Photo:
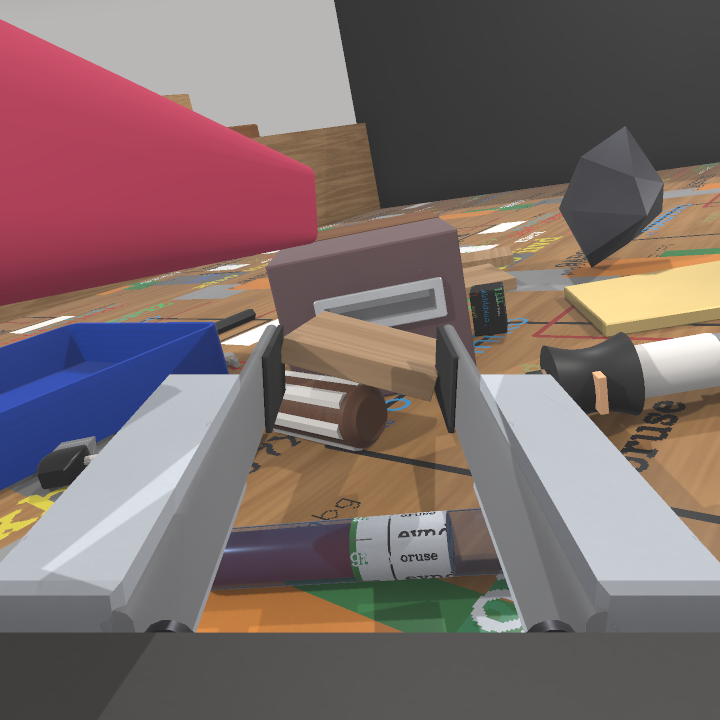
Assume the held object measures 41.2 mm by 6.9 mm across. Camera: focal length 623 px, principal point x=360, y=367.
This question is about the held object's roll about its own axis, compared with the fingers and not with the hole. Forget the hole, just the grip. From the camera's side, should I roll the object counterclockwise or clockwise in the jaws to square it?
counterclockwise
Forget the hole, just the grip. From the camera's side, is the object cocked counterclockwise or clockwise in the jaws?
clockwise
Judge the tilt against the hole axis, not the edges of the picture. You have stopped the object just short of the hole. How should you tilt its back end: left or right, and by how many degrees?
Right, 7.5°
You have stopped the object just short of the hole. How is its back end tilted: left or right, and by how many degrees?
Left, 7.5°
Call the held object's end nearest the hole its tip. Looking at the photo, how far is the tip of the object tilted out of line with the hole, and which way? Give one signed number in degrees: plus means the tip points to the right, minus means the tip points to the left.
7.5°
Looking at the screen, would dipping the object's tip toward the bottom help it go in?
No
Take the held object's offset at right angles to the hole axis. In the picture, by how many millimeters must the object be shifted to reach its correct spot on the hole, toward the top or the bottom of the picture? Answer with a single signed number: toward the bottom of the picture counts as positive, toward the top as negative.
-4.8 mm
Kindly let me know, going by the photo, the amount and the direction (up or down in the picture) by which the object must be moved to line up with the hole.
Up, 4.8 mm
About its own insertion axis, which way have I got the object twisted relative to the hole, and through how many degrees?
Clockwise, through 23.9 degrees.
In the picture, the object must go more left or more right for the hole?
More right
